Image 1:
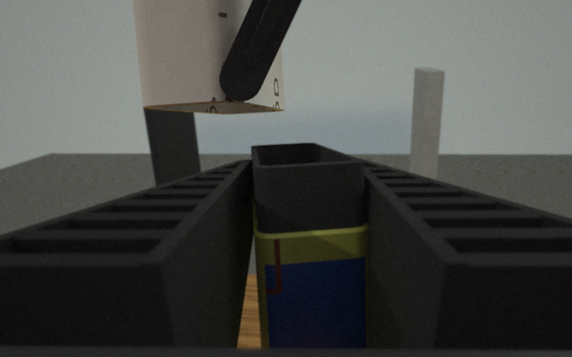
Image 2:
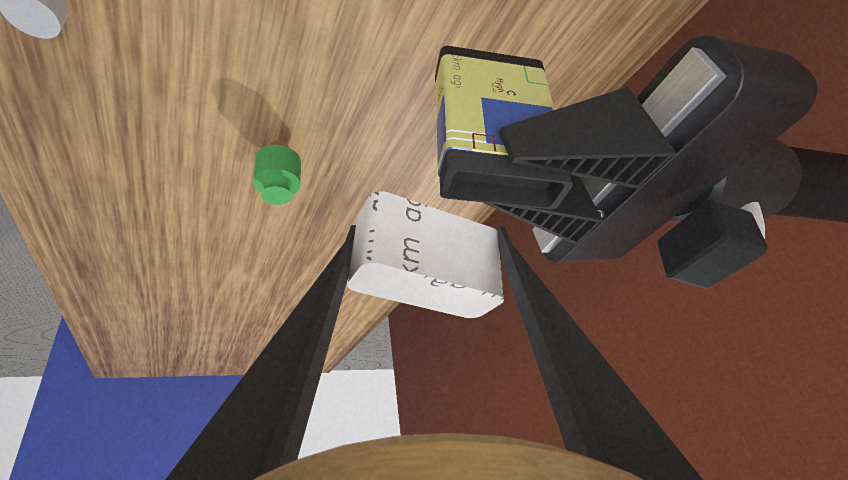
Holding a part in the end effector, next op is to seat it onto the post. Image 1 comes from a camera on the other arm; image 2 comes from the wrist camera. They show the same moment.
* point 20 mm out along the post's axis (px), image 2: (510, 228)
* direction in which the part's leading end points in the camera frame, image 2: [0.03, -0.83, 0.55]
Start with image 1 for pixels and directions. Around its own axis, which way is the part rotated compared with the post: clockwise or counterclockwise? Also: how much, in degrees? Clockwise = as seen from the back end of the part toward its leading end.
clockwise, 17°
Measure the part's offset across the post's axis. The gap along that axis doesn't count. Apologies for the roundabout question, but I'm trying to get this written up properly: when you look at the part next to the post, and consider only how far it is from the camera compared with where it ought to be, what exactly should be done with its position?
Move it closer to the camera
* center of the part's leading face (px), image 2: (429, 225)
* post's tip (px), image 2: (505, 190)
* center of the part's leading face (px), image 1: (228, 109)
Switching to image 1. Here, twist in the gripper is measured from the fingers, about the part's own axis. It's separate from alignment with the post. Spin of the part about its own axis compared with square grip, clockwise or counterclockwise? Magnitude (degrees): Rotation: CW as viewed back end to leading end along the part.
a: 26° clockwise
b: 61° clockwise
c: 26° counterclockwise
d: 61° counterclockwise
a
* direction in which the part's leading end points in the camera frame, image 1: [0.05, 0.99, 0.13]
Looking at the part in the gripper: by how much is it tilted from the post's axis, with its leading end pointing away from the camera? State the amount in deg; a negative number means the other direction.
-2
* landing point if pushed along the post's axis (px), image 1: (230, 146)
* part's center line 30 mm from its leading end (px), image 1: (221, 8)
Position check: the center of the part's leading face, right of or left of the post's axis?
left
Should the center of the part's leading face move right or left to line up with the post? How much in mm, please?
right, 16.7 mm
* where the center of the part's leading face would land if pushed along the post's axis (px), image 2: (428, 205)
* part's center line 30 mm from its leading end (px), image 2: (427, 286)
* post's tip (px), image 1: (292, 151)
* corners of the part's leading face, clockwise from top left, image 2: (374, 187), (503, 230), (472, 256), (353, 220)
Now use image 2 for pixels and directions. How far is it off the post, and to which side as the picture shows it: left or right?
34.2 mm to the left
